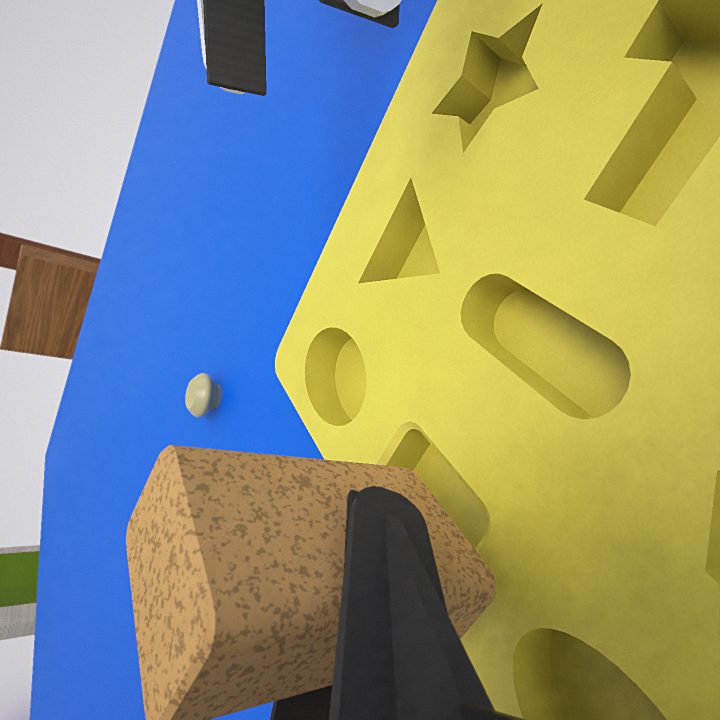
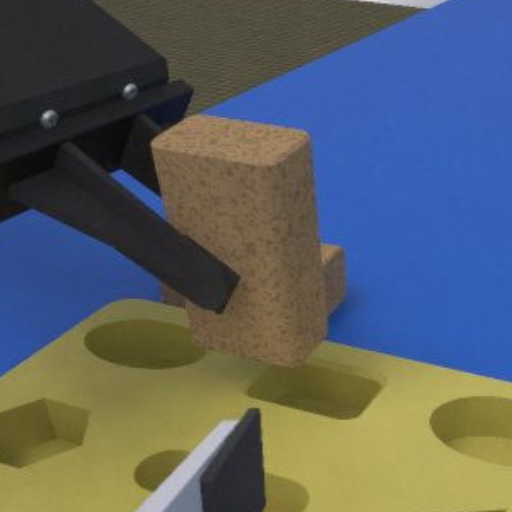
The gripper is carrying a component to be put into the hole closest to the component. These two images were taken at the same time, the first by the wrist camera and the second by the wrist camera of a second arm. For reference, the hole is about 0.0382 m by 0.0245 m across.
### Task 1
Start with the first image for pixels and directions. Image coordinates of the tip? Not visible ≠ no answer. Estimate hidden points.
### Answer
(424, 551)
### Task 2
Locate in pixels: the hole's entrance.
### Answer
(422, 499)
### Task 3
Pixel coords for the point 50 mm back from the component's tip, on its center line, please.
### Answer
(229, 565)
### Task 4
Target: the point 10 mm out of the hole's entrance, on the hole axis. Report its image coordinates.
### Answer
(396, 499)
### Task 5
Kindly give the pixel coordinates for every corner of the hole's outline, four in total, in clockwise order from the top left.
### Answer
(407, 421), (490, 522), (439, 588), (371, 481)
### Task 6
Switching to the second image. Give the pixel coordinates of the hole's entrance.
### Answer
(313, 383)
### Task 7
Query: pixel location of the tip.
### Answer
(261, 338)
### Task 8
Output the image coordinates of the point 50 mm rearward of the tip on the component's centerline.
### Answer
(237, 180)
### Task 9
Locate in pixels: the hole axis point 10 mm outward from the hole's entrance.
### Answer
(311, 356)
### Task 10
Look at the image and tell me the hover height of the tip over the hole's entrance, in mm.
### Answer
12.6 mm
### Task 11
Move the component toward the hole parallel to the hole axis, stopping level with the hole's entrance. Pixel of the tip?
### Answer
(265, 373)
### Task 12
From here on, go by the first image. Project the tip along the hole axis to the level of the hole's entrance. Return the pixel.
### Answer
(459, 547)
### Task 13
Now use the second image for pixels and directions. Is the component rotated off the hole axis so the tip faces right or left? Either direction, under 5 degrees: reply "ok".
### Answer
ok
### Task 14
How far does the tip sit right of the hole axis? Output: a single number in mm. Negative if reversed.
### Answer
-14.5
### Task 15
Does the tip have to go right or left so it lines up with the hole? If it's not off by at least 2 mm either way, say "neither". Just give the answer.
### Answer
right
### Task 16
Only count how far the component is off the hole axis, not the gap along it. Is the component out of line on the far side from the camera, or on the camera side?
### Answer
On the far side from the camera, 8.3 mm.
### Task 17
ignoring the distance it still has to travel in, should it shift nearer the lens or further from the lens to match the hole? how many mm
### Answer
nearer the lens, 8.3 mm
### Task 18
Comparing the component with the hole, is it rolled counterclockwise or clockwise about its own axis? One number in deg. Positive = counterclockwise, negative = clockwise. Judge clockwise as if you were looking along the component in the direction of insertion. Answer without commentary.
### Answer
1
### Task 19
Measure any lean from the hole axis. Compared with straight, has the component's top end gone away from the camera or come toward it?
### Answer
Toward
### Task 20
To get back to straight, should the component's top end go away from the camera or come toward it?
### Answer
Away
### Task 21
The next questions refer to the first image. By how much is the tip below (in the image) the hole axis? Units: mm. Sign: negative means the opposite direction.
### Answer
12.7
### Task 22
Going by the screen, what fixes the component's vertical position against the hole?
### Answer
Bring it higher
